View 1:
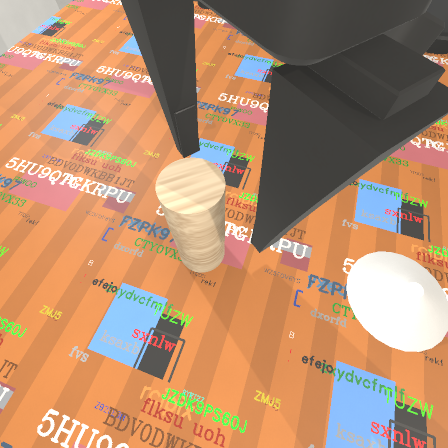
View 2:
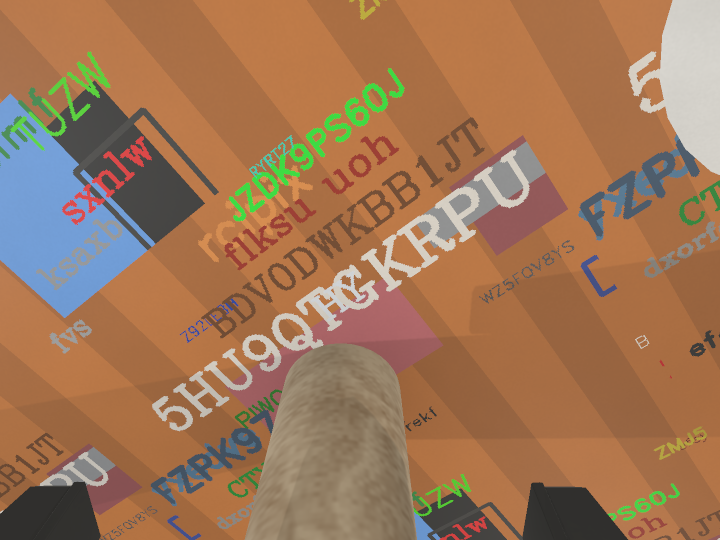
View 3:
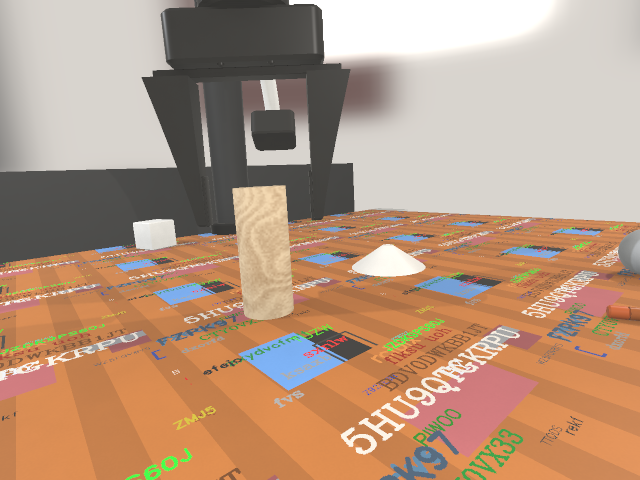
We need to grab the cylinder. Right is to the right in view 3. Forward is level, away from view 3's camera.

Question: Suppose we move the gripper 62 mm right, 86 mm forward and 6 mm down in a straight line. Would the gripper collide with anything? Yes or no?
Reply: No
